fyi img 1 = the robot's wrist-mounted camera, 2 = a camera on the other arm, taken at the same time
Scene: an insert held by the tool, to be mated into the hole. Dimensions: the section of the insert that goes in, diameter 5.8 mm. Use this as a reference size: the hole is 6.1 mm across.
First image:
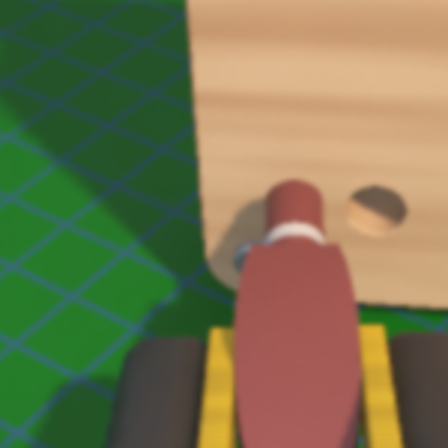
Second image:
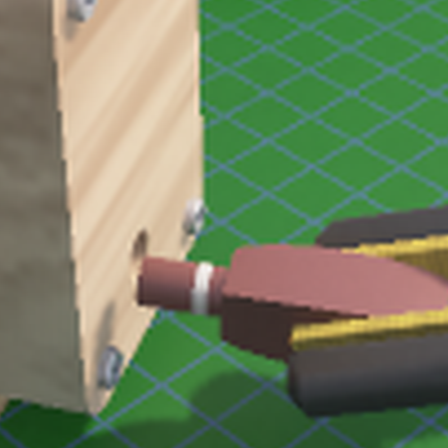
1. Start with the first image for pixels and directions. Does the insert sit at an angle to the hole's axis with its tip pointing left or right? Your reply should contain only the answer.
Left

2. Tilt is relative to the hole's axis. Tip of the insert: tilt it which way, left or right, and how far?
8° to the right

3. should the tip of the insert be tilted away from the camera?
yes

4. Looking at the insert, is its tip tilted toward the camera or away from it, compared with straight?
toward

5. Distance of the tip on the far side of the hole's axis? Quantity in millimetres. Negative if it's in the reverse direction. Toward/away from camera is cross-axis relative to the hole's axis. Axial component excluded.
-2
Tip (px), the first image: [293, 200]
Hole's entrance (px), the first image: [376, 210]
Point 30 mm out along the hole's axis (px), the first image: [351, 431]
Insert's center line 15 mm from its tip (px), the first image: [296, 311]
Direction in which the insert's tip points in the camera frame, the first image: [-0.02, -0.70, 0.71]
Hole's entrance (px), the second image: [139, 254]
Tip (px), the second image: [141, 280]
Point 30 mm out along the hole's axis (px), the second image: [384, 302]
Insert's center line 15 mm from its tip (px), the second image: [272, 300]
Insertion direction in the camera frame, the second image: [-0.97, -0.18, 0.17]
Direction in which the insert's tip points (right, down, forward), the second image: [-0.99, -0.15, 0.03]
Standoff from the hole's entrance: 3 mm
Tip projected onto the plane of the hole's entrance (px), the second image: [113, 274]
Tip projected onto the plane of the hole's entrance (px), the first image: [297, 179]

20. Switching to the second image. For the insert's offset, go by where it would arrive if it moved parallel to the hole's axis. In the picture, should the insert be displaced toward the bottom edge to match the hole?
No
